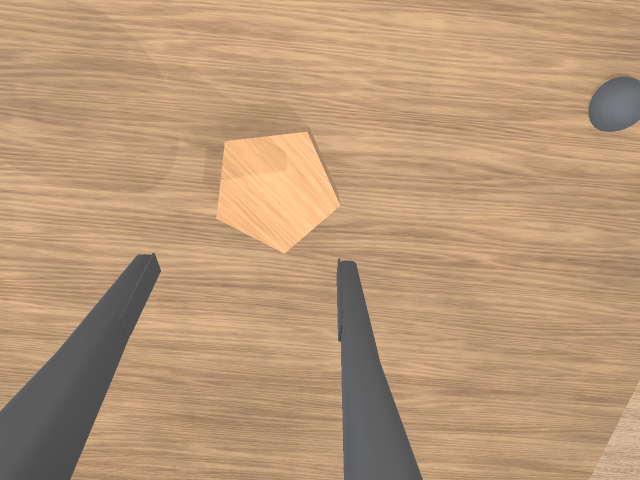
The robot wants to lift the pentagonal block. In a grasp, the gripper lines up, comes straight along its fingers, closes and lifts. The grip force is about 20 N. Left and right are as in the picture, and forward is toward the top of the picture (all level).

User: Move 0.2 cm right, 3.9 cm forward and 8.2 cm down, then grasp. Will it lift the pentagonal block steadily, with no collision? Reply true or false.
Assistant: true

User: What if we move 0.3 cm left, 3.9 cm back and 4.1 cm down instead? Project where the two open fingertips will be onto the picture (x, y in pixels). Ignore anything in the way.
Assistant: (196, 294) and (328, 298)

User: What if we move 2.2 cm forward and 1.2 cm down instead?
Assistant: (161, 200) and (337, 206)

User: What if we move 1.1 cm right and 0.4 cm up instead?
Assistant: (181, 266) and (365, 271)

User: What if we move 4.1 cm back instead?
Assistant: (173, 346) and (335, 351)

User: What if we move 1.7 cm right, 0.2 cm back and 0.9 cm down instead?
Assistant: (208, 258) and (376, 263)

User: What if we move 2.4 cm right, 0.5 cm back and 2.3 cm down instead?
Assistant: (231, 250) and (386, 255)

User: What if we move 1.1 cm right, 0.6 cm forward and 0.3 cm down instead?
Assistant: (185, 246) and (364, 251)

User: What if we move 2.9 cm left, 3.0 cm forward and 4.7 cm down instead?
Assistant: (128, 165) and (275, 170)
